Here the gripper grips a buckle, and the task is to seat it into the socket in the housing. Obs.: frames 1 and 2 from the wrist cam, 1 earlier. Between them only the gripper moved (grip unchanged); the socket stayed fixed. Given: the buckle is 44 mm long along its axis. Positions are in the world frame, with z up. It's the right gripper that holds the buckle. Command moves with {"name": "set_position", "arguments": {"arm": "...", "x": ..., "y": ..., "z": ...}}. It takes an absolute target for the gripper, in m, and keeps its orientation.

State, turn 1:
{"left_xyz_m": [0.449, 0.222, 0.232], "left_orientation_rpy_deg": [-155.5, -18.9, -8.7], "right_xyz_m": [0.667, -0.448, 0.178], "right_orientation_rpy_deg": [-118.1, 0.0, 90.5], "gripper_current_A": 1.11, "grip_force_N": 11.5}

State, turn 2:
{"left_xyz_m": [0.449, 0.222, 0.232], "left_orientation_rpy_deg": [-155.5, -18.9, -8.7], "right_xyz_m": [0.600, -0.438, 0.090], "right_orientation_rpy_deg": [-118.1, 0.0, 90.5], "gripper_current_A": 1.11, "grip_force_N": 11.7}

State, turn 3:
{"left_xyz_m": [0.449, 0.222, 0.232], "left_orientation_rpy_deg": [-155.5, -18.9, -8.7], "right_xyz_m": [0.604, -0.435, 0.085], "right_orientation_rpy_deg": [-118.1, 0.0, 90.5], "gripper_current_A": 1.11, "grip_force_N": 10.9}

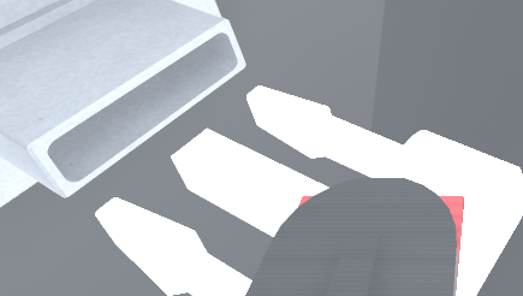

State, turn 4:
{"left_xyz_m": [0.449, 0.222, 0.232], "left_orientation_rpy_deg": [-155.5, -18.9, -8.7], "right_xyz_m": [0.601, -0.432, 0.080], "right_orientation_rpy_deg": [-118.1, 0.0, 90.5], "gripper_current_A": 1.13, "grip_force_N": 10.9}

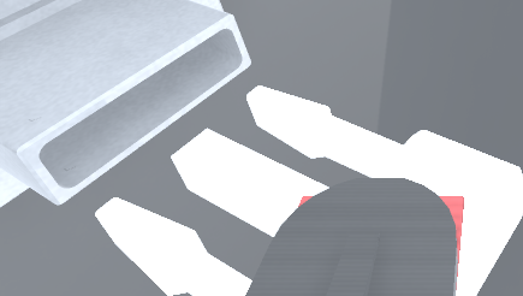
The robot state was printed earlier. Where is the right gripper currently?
[0.601, -0.432, 0.080]
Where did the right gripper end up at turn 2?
[0.600, -0.438, 0.090]
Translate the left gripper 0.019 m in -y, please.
{"name": "set_position", "arguments": {"arm": "left", "x": 0.449, "y": 0.203, "z": 0.232}}
